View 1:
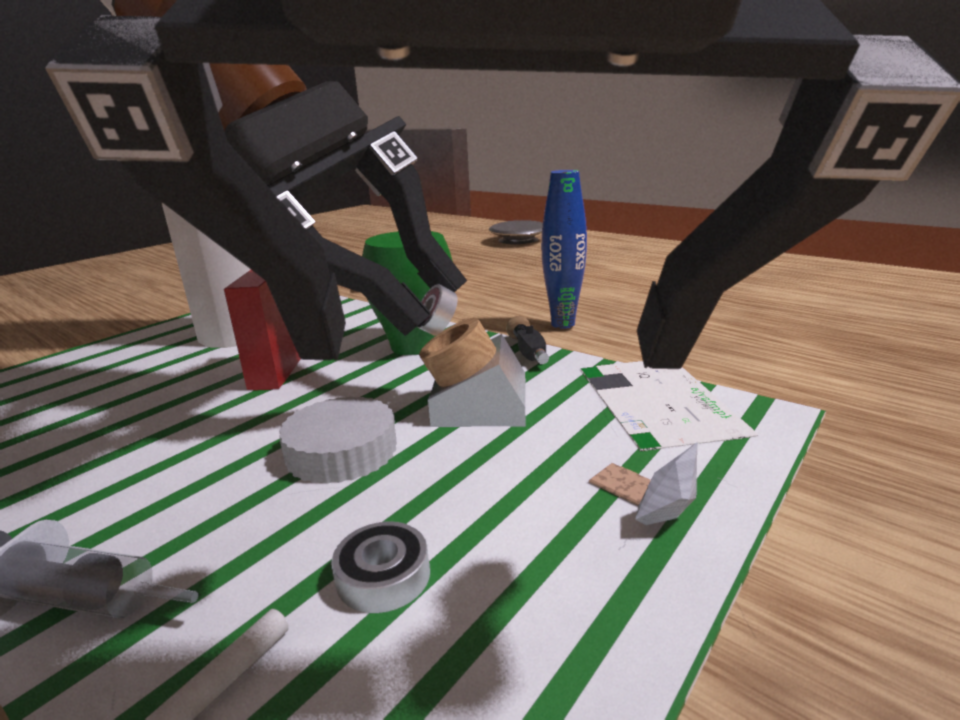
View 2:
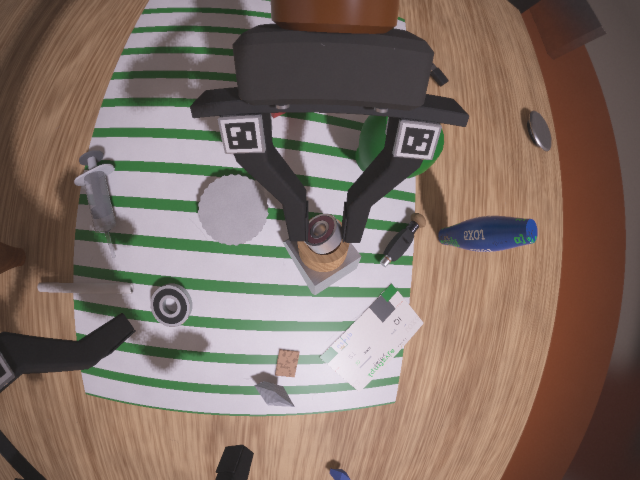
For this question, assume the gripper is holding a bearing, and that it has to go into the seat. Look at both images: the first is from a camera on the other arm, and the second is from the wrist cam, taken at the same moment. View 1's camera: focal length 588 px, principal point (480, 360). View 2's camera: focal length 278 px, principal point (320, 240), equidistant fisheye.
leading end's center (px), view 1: (443, 313)
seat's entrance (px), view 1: (448, 337)
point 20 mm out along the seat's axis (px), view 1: (426, 302)
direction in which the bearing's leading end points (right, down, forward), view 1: [0.79, 0.39, 0.47]
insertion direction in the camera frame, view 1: [0.51, 0.80, 0.32]
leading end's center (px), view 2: (326, 237)
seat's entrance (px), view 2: (323, 238)
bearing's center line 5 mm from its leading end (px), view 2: (322, 232)
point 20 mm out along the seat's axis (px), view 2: (324, 223)
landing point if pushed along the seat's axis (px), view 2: (325, 245)
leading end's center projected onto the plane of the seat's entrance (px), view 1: (456, 334)
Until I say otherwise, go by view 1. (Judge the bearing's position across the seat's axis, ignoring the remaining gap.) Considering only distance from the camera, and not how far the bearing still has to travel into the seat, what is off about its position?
It is too close to the camera
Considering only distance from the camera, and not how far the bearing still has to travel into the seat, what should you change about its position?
Move it farther from the camera
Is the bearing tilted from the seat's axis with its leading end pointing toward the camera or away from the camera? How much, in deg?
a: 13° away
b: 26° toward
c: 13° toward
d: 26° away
a
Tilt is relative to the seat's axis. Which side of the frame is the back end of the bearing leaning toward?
Left
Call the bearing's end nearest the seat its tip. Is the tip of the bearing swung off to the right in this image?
Yes.
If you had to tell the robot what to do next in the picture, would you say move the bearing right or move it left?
I'd say move it left.
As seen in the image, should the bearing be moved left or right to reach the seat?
Left
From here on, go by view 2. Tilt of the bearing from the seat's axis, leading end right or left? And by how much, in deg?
right, 29°
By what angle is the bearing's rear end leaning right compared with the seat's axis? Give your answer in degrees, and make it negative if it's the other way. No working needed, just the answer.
-29
